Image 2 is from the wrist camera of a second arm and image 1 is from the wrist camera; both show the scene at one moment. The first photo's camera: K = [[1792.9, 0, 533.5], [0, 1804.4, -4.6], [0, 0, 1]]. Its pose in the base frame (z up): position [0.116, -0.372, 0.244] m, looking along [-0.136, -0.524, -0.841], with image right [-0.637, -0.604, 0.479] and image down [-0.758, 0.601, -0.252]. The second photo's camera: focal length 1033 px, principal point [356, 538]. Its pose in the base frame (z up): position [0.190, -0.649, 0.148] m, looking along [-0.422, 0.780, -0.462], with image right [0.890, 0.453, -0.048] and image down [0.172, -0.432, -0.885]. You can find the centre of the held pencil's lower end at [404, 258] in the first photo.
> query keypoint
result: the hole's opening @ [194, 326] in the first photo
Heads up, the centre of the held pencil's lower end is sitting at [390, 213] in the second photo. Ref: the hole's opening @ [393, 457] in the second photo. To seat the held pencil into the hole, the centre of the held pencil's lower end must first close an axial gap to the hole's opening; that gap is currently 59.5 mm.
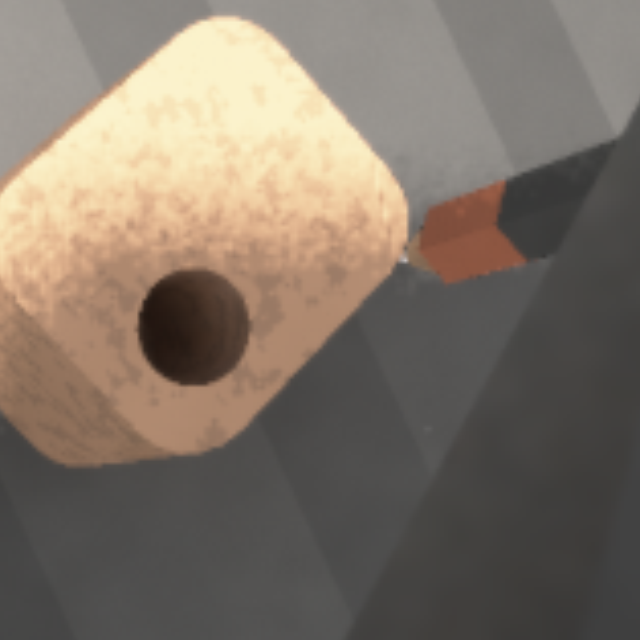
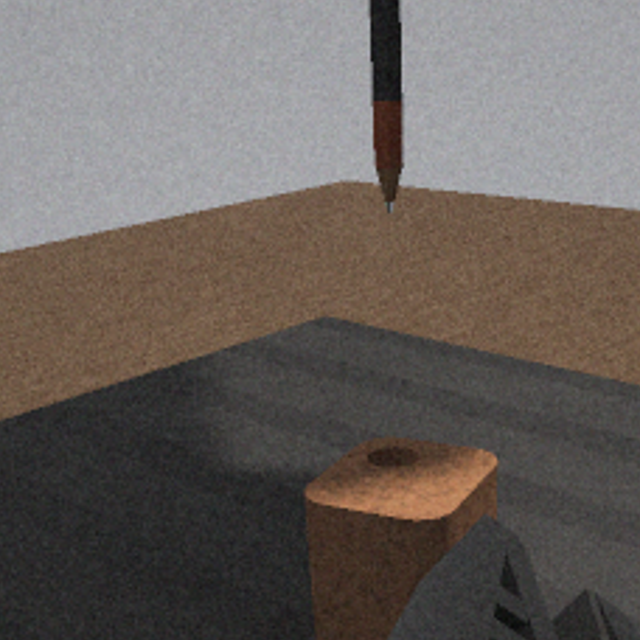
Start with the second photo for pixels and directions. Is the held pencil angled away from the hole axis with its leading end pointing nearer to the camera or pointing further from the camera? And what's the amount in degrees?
0°
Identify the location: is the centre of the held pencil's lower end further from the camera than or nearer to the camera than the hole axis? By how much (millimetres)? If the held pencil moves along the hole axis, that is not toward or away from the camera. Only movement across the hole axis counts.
1 mm further
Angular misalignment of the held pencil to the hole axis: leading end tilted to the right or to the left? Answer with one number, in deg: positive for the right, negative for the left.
0
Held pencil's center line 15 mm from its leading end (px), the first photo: [484, 232]
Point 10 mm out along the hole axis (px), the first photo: [224, 317]
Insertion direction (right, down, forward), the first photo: [-0.48, 0.25, 0.84]
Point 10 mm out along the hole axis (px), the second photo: [392, 419]
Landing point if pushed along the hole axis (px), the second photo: [397, 456]
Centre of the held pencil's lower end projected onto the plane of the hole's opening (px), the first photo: [183, 327]
